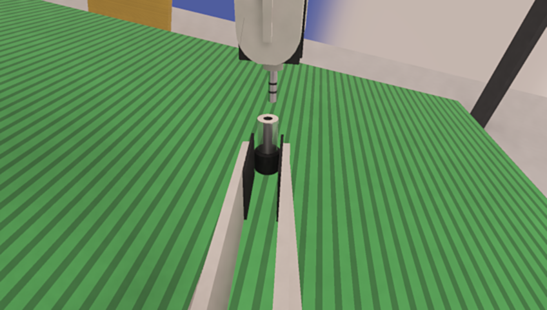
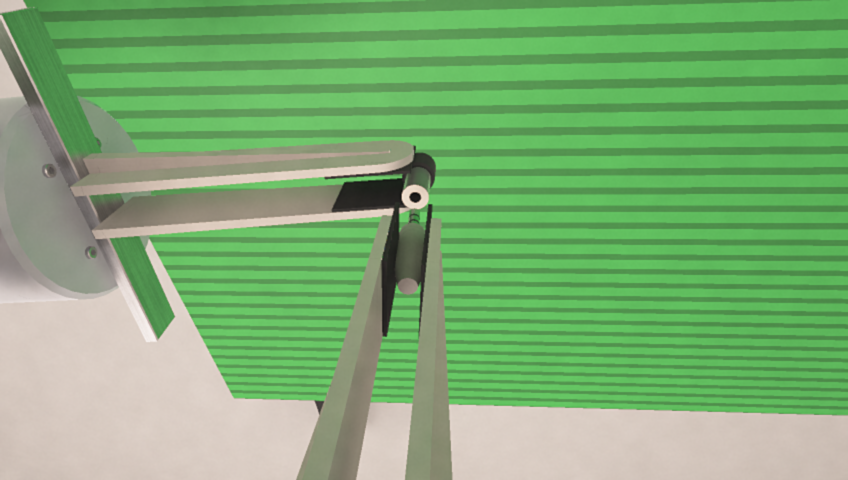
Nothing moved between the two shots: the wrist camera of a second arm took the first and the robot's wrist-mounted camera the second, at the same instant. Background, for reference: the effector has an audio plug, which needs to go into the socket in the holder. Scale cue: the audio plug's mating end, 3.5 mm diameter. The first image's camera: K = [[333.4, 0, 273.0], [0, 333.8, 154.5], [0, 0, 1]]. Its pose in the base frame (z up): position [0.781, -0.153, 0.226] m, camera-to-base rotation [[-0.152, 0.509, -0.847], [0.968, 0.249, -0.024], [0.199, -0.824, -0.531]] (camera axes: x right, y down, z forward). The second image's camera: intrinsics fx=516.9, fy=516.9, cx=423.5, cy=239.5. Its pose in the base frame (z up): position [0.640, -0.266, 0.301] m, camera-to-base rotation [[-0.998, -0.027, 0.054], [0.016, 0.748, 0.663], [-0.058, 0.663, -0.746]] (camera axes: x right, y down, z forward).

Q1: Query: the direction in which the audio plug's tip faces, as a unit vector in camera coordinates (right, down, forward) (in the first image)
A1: [-0.03, 0.87, 0.49]
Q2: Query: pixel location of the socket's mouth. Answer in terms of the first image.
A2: (267, 118)
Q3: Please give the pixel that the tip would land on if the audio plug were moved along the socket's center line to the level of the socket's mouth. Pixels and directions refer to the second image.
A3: (416, 201)
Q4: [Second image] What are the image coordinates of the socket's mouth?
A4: (415, 197)
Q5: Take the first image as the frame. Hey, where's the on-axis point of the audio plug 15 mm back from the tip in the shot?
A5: (273, 65)
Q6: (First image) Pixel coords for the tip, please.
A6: (272, 102)
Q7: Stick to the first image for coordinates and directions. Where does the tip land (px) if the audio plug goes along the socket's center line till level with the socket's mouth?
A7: (271, 118)
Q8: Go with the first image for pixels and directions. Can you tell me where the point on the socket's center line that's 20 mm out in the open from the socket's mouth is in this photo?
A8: (268, 72)
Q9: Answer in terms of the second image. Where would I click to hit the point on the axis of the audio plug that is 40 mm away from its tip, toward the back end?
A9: (407, 286)
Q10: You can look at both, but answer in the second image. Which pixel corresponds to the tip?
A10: (414, 212)
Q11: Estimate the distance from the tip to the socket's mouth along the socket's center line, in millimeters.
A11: 7 mm
